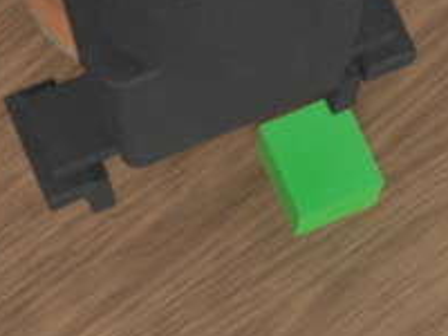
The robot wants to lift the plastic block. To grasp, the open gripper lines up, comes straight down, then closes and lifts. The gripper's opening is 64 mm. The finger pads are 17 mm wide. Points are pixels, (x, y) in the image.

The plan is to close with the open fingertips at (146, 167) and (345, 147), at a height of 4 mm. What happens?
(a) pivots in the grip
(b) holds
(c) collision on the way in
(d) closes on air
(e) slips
c
